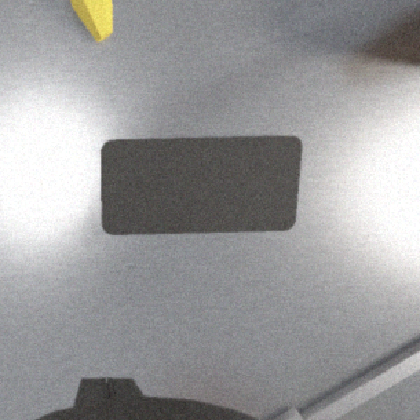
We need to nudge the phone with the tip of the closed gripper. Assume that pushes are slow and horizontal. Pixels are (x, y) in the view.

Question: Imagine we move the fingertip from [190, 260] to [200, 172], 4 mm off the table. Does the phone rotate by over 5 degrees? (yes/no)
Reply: no
